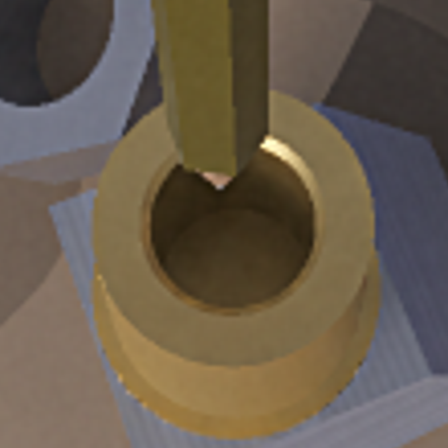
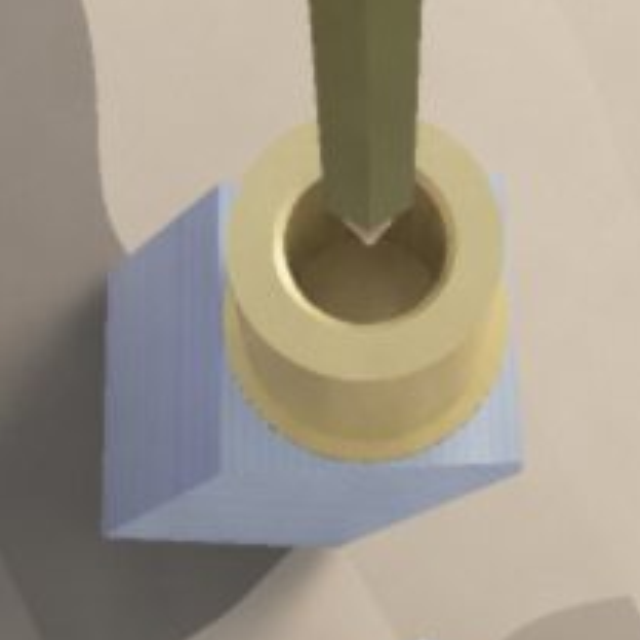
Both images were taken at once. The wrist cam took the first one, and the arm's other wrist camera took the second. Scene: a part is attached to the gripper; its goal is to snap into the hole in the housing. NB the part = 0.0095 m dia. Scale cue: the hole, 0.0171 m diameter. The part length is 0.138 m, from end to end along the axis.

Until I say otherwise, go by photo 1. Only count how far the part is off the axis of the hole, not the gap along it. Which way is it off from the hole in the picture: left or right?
Left

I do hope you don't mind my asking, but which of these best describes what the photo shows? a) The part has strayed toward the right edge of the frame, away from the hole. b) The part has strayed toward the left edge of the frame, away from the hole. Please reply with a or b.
b

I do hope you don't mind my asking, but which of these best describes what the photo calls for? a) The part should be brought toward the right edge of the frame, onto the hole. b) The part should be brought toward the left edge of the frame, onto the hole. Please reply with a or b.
a

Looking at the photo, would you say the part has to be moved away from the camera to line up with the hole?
No

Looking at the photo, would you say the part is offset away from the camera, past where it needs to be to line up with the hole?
Yes

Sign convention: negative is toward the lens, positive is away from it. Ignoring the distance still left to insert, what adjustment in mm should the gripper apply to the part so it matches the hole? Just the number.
-2.0
